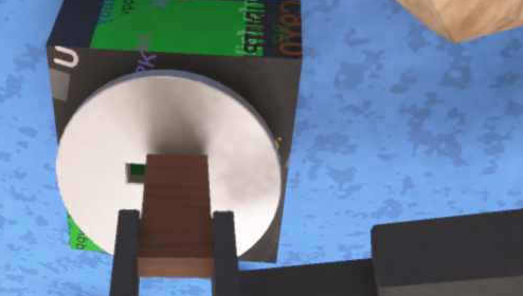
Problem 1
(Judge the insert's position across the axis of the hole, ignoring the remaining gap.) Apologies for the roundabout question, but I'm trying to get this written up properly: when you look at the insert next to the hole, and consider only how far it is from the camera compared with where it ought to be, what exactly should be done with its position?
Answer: Move it farther from the camera
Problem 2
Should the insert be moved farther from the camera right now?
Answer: Yes
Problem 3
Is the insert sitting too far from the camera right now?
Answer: No
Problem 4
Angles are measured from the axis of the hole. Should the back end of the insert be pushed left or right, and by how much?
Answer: Left, 7.0°
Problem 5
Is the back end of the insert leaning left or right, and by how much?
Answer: Right, 7.0°
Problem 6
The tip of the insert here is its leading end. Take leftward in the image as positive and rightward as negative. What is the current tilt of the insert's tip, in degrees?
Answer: 7.0°
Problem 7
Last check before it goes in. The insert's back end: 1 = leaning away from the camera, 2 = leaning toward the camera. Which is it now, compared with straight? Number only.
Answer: 1
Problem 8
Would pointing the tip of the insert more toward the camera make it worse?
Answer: Yes
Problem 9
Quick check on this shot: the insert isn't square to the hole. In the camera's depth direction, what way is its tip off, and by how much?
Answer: Toward the camera, 2.9°
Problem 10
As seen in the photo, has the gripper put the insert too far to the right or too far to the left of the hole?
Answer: It has put it too far to the right.
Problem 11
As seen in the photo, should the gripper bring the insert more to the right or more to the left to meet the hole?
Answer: It should bring it more to the left.
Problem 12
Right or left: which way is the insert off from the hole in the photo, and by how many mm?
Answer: Right, 5 mm
